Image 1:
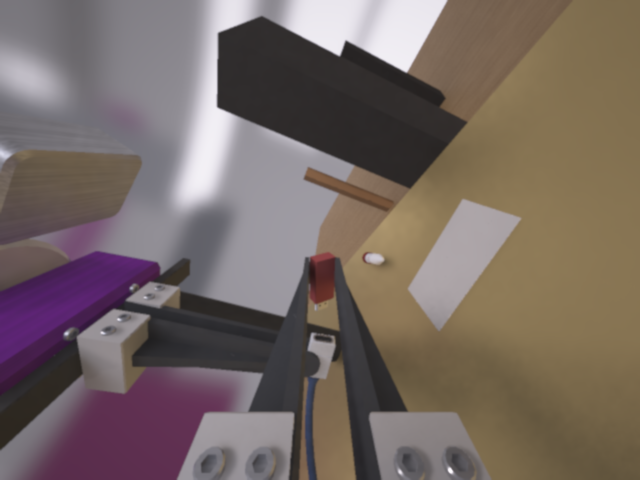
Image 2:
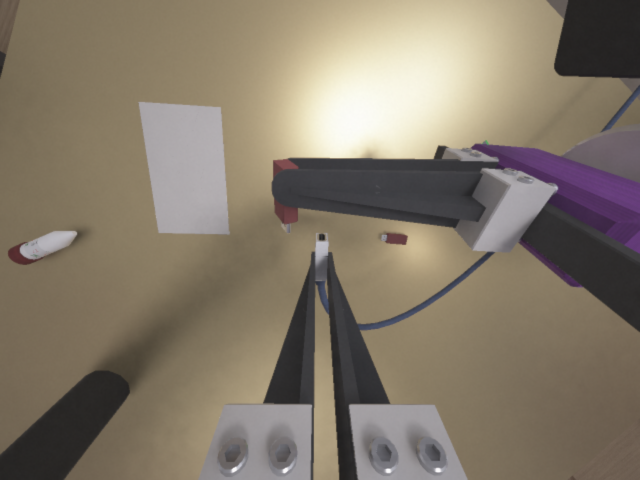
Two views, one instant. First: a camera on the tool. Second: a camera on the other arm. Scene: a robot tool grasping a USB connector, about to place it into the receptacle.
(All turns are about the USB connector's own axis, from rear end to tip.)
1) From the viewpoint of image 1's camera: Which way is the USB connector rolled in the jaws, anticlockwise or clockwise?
anticlockwise
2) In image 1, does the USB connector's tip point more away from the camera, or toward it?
away
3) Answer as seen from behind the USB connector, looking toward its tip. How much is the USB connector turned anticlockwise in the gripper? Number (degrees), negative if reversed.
30
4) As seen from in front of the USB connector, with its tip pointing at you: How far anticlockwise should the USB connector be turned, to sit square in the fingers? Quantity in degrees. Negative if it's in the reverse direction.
30
